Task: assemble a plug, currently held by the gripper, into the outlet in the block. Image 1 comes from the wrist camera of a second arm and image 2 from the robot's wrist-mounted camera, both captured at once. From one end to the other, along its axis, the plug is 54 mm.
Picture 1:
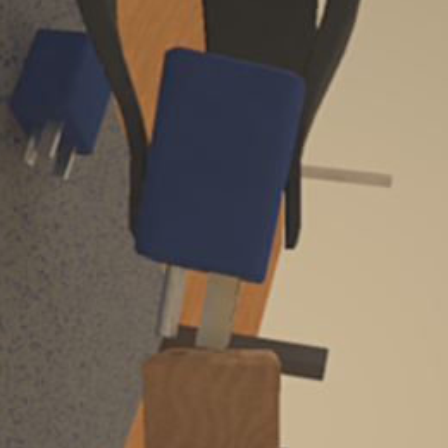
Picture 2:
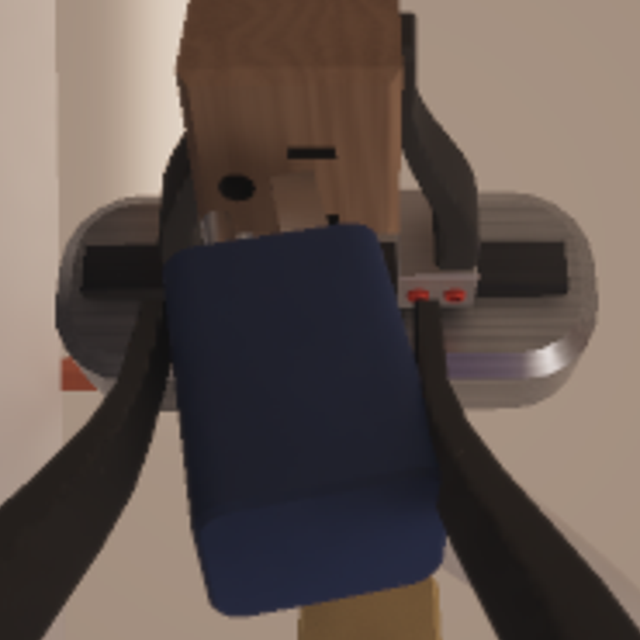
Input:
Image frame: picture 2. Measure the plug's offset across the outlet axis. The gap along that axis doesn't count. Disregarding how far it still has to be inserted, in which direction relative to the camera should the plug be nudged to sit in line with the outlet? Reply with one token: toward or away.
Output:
toward
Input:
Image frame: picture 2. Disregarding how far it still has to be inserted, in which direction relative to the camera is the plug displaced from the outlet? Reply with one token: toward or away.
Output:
away
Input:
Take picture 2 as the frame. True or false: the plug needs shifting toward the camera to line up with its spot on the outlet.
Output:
True
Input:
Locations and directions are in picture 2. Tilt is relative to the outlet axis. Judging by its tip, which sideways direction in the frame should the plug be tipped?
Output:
Right
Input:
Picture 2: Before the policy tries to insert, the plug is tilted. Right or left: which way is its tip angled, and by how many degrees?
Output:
Left, 12 degrees
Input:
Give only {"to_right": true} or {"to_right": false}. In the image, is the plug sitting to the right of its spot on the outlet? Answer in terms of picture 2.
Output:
{"to_right": false}
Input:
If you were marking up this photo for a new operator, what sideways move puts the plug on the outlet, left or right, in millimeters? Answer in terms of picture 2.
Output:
Right, 2.4 mm
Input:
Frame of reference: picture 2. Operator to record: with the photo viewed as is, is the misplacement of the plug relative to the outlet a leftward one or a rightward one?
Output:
Leftward
